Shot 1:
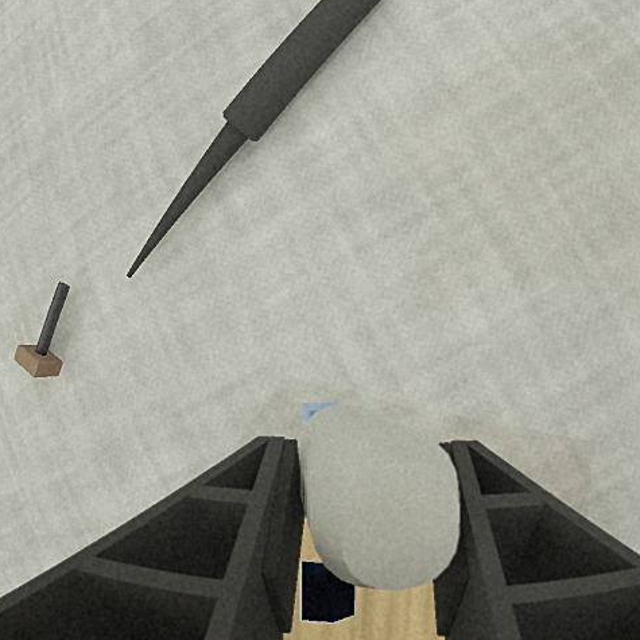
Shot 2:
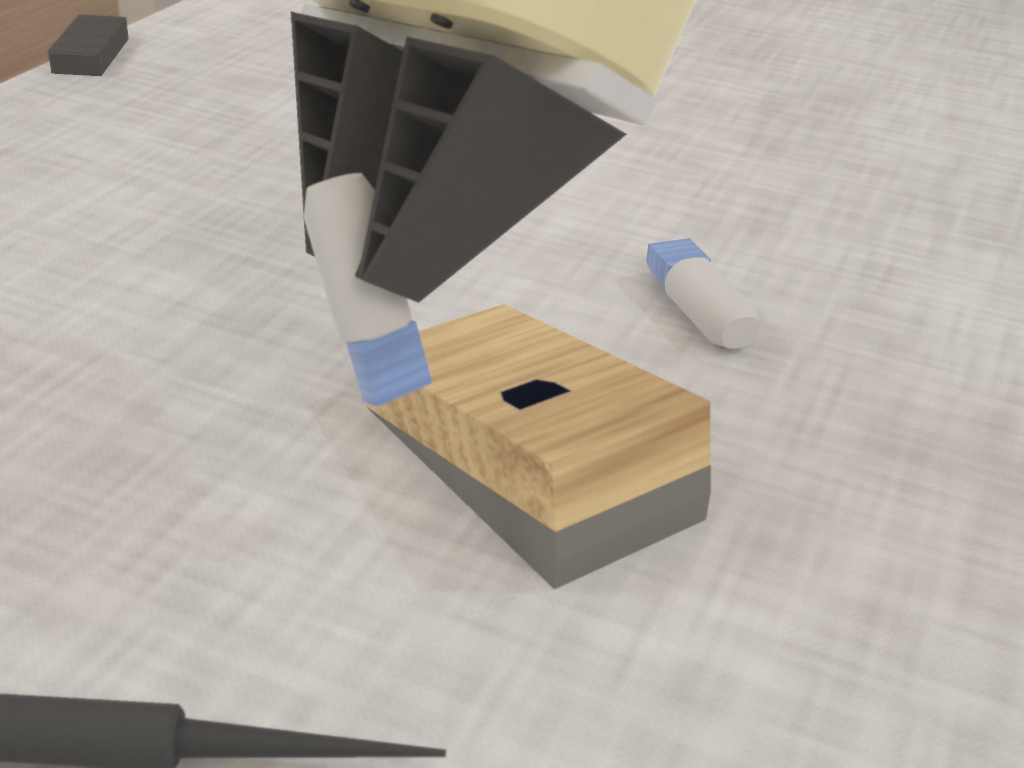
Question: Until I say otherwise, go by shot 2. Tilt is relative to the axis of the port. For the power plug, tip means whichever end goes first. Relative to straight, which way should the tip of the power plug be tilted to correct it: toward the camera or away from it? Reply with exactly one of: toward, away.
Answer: away

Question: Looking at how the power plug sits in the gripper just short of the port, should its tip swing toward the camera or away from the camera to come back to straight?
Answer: Its tip should swing 7° away from the camera.

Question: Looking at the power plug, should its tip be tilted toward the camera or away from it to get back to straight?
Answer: away

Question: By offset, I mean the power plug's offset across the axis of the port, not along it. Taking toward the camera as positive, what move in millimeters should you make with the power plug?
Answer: -20.2 mm

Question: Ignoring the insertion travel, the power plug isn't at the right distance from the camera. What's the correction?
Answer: Move it farther from the camera.

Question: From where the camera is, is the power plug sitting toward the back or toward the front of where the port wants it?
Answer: front

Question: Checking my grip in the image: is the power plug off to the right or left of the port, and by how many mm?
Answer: Left, 34.2 mm

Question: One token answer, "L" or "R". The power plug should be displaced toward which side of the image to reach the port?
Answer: R

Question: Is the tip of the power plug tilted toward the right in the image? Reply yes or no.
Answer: yes
